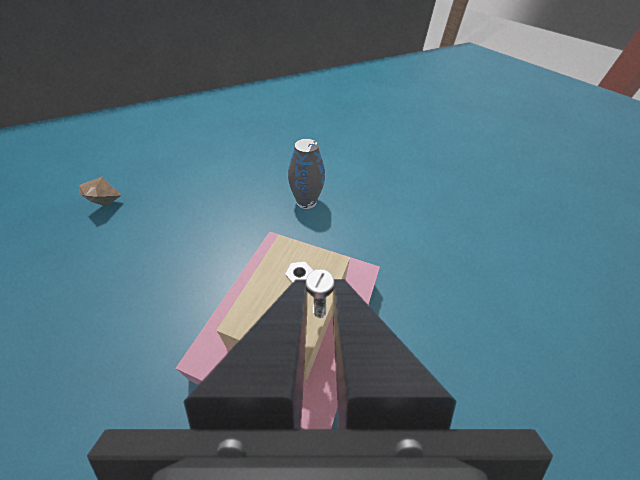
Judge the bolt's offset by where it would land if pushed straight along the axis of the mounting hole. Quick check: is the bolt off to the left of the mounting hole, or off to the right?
It's off to the right.
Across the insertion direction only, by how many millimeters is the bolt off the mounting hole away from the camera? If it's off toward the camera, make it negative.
-27.9 mm
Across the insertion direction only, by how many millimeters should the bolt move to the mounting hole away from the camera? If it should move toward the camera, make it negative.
+27.9 mm
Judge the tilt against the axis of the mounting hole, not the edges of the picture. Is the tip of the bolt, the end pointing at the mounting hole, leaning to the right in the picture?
Yes
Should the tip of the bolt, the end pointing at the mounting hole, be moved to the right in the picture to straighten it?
No
